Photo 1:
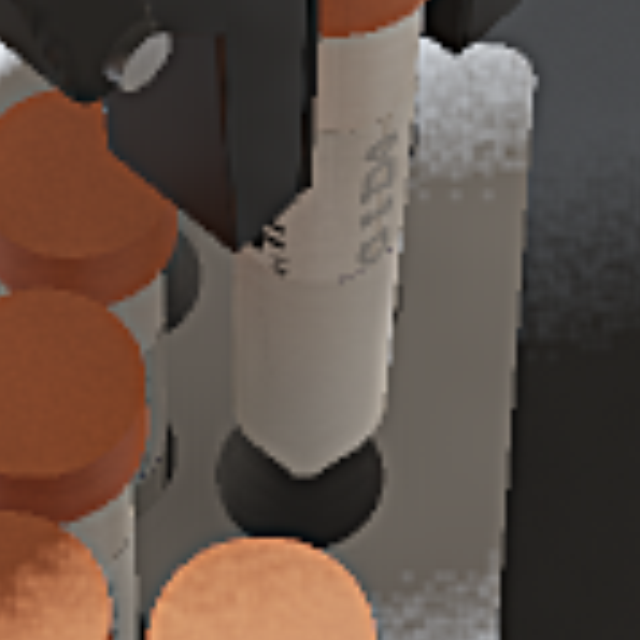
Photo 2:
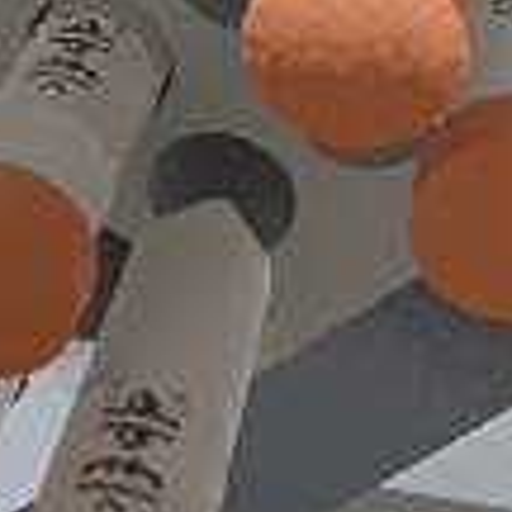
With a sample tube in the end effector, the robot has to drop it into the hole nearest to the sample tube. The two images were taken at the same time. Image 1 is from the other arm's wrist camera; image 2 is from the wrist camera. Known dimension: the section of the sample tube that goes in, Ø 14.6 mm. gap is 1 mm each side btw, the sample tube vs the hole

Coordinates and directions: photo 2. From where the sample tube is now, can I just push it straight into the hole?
Yes. It's lined up and straight, so push it straight in.
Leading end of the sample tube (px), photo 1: (304, 460)
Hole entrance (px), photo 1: (299, 474)
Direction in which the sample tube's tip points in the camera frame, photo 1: [-0.06, 0.61, 0.79]
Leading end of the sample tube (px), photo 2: (219, 212)
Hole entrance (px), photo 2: (221, 197)
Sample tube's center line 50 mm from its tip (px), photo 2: (136, 479)
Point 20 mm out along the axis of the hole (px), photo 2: (192, 288)
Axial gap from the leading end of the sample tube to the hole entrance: 3.0 mm
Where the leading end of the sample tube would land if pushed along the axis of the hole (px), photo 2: (223, 199)
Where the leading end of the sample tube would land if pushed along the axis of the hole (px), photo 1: (303, 475)
